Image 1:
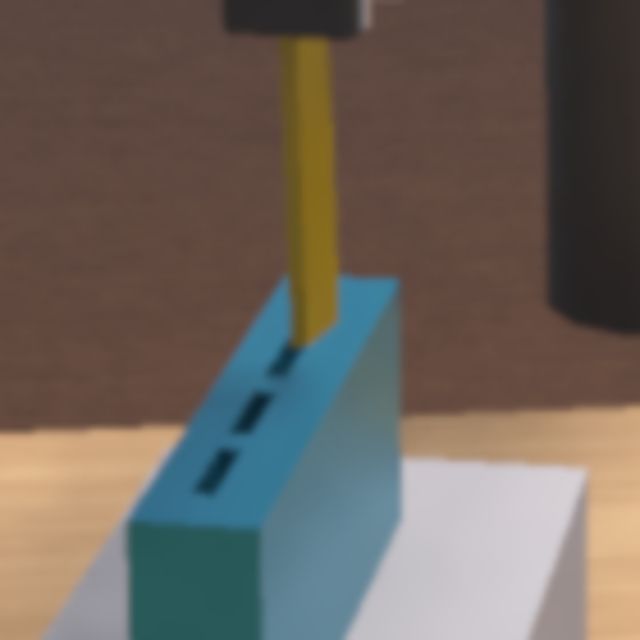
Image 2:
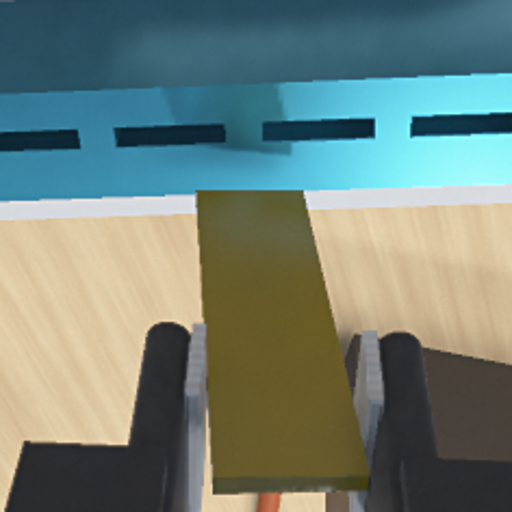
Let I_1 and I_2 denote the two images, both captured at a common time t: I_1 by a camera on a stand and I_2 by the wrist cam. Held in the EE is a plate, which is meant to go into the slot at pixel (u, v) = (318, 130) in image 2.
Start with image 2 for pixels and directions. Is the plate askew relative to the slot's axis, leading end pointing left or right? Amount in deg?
Left, 5°
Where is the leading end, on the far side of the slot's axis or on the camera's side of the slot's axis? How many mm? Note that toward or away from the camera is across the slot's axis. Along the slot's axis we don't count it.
Far side, 8.5 mm
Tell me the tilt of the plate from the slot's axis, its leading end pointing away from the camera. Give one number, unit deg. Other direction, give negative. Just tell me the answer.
+3
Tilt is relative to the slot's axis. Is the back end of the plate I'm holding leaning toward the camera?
Yes.
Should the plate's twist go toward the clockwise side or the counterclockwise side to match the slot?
counterclockwise
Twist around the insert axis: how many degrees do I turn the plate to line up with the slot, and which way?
5°, counterclockwise
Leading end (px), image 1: (315, 335)
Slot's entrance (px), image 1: (285, 357)
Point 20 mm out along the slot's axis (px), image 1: (284, 248)
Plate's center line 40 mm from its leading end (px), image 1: (307, 104)
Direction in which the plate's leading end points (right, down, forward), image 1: [0.03, 0.99, 0.16]
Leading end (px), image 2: (249, 196)
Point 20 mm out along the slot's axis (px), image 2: (320, 184)
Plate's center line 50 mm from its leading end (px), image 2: (272, 354)
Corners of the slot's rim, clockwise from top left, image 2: (261, 122), (374, 118), (373, 138), (262, 142)
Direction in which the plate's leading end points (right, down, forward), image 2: [-0.07, -0.63, 0.77]
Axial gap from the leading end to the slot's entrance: 9.1 mm
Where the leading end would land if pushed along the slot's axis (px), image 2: (250, 172)
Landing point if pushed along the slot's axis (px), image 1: (316, 384)
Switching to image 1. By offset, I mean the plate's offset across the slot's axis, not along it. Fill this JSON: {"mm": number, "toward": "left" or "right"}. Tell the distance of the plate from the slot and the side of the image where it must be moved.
{"mm": 5.2, "toward": "left"}
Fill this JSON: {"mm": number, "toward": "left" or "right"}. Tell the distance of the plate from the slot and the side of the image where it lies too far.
{"mm": 5.2, "toward": "right"}
